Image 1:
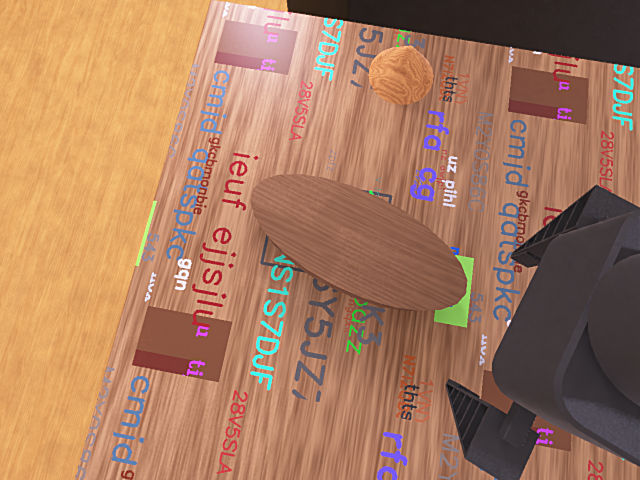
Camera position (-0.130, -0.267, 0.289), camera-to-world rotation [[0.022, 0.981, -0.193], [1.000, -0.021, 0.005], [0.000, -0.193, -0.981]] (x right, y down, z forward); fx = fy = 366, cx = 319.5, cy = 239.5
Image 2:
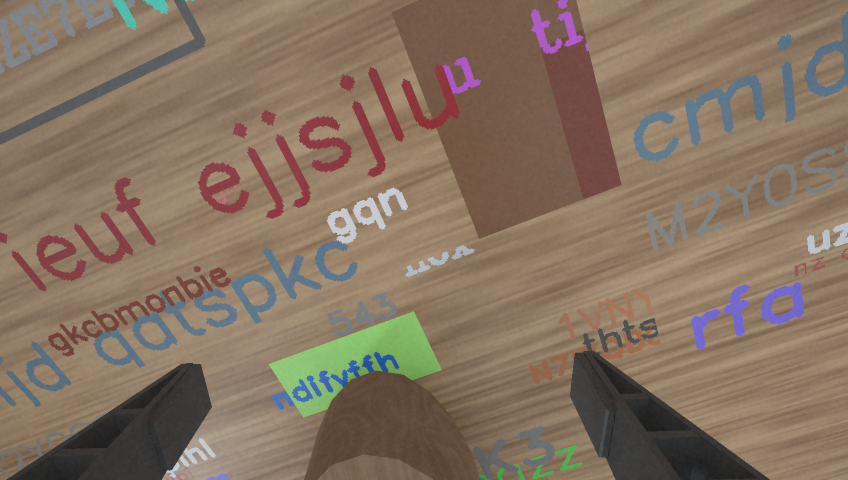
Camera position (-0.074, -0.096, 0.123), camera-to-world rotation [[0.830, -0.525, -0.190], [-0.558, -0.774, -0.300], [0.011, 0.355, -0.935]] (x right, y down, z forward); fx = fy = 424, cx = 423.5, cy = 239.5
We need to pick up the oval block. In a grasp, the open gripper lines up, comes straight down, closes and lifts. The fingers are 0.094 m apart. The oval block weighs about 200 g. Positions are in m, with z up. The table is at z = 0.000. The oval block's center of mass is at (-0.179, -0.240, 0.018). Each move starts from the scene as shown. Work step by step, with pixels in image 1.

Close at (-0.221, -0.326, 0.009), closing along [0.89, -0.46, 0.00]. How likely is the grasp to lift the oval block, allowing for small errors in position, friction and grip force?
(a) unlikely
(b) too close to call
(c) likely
Open fingertips: (214, 249) and (271, 147)
Their height above the table: 0.009 m
Way in: clear.
Between the pads: nothing. They close 0.005 m to the side of it.
Answer: a

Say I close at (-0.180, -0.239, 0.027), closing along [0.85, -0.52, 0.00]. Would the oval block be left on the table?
Open fingertips: (323, 297) and (386, 188)
Their height above the table: 0.027 m
Way in: clear.
The fingers overlap it by 0.009 m from their tips.
Width at the pads: 0.070 m
Once gripped, the pads press on it head-on.
Weight: about 200 g
Center of mass: (354, 244), 0.001 m horizontally from the middle of where it's gripped
The pads can hold that.
Answer: No
